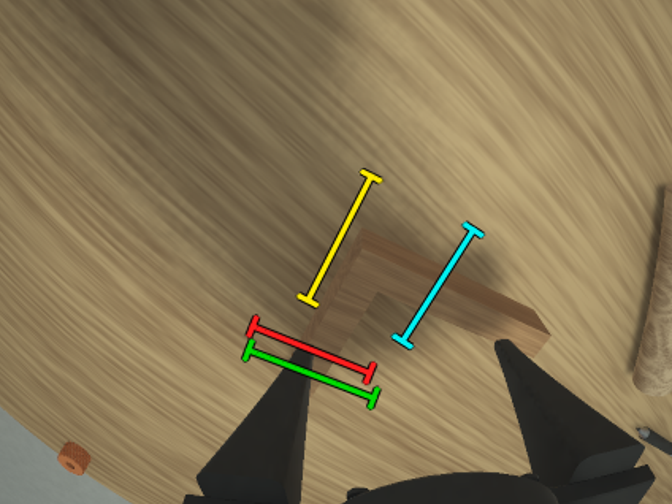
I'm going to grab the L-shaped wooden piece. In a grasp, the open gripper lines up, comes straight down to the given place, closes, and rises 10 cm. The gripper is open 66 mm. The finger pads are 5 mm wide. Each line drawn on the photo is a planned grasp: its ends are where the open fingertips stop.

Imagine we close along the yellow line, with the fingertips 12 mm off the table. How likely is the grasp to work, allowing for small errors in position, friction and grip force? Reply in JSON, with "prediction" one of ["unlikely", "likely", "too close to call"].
{"prediction": "unlikely"}
